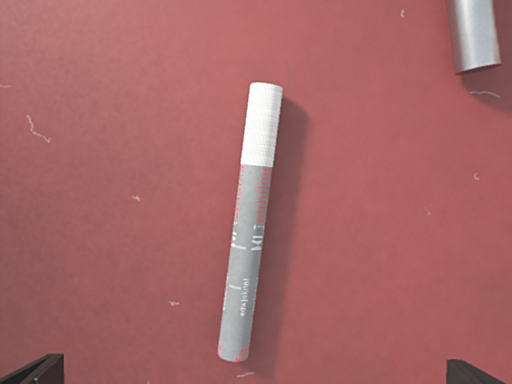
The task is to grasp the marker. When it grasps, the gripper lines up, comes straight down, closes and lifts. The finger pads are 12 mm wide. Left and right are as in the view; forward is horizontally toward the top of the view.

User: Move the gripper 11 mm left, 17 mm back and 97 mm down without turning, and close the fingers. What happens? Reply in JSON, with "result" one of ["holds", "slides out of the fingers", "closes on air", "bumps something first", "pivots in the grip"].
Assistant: {"result": "slides out of the fingers"}

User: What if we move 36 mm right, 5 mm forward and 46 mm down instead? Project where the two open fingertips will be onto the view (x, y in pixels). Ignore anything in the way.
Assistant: [210, 304] and [486, 308]

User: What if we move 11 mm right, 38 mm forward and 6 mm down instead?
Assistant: [107, 236] and [477, 241]

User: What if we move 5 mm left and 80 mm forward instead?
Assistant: [39, 85] and [435, 90]
